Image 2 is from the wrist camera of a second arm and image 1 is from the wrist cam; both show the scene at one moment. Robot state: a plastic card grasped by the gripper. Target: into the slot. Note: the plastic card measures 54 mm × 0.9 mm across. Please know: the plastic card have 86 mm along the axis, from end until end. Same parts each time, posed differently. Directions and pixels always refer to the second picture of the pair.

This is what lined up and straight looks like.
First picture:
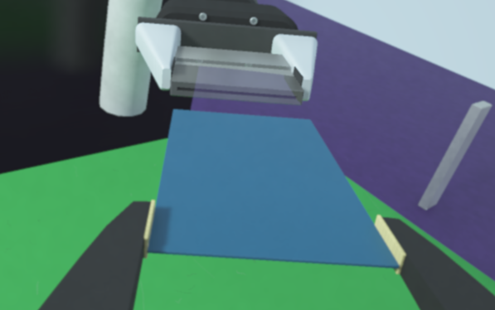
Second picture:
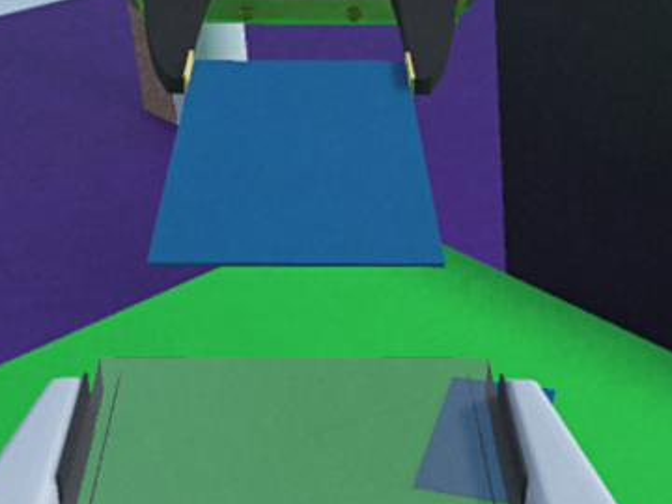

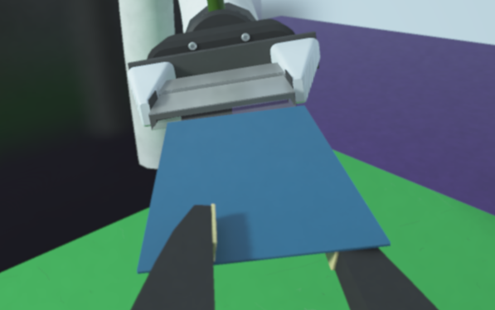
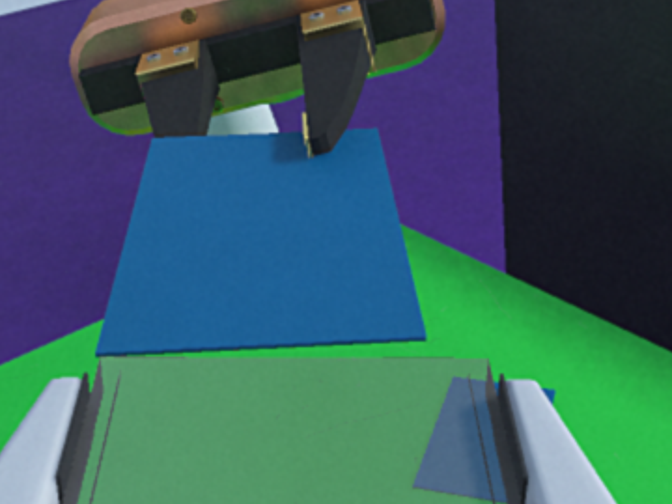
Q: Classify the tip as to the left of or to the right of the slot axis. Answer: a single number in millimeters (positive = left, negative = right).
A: 5.4
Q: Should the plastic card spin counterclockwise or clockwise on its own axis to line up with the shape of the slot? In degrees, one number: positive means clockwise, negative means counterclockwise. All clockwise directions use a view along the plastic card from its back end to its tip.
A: -2
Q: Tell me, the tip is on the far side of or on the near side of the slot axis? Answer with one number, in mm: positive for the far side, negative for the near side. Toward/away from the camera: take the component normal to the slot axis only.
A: 0.6
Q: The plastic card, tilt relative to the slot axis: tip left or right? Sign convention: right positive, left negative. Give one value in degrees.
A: 2
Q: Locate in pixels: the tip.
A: [261, 347]
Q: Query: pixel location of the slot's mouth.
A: [294, 373]
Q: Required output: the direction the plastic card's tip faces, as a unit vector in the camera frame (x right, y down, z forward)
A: [0.04, 0.34, -0.94]

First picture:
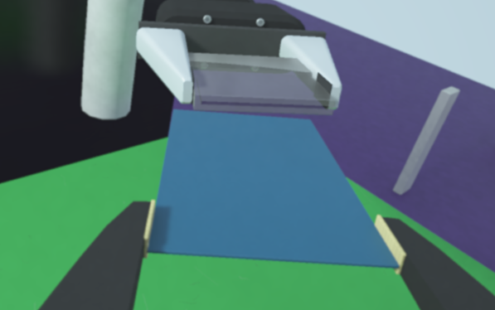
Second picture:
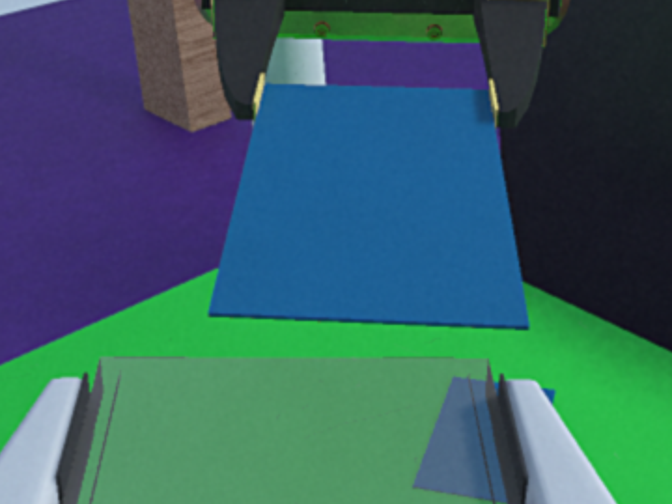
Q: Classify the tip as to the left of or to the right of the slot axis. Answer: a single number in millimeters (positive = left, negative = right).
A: -12.0
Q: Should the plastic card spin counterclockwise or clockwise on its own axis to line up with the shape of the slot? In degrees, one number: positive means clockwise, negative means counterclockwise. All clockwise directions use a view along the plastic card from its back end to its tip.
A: -1
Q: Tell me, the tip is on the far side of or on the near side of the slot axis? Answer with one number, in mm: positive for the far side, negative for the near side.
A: 0.6
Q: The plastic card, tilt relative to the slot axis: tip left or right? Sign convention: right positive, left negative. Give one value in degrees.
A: -4
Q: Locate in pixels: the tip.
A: [367, 322]
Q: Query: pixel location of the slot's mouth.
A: [294, 373]
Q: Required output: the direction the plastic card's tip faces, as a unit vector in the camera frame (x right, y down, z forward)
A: [-0.07, 0.43, -0.90]
